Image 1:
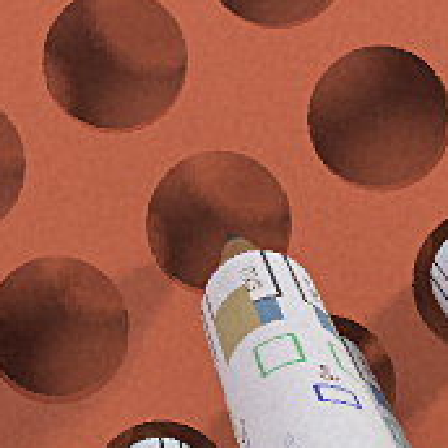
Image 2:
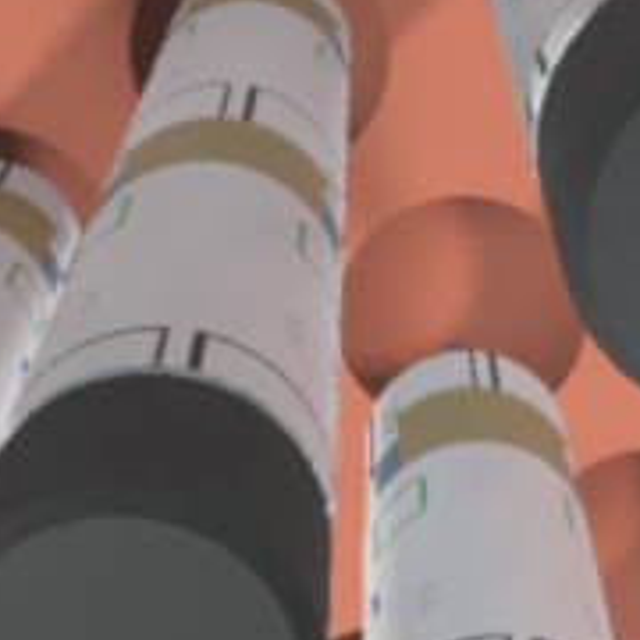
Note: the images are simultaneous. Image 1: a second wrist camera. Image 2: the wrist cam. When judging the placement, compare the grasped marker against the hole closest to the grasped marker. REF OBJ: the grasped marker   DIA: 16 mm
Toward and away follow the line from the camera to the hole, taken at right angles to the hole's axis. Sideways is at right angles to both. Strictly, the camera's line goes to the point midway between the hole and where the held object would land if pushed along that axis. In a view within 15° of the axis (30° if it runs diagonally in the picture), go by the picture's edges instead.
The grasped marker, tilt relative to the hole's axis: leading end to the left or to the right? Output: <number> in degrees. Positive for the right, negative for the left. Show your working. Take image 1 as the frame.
Leading end at (231, 237)
50 mm back along its center line: (303, 419)
If it were straight, that would be at (303, 419)
The difference has a component of 0.2 px to the right
At about 8.74 px/mm, that's 0.2 / 8.74 = 0.0 mm
Its tail end leans asin(0.0 / 50) = 0° that way
=> 0

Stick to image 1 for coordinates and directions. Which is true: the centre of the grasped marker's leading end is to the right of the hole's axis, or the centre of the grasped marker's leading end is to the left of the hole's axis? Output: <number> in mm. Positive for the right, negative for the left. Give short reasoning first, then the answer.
Leading end at (231, 237), hole at (219, 223)
Gap along the axis ≈ 6.9 mm
Pushed straight in, it lands at (224, 219)
Its miss has a component of 6.8 px to the right
Scale that way ≈ 6.29 px/mm
Offset = 6.8 / 6.29 = 1.1 mm
=> +1.1

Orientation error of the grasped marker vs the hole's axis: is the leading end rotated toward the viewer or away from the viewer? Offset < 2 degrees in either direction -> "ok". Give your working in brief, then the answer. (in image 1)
If it were straight, the grasped marker would be seen about 24° from end-on
It's seen about 24° from end-on
Its tail end leans 24 - 24 = 0°
=> ok
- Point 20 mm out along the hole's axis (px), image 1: (240, 280)
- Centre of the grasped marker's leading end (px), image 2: (455, 348)
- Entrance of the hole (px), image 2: (461, 317)
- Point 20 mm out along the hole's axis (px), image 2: (471, 392)
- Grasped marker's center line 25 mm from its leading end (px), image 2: (466, 452)
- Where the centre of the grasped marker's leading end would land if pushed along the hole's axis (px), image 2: (452, 324)
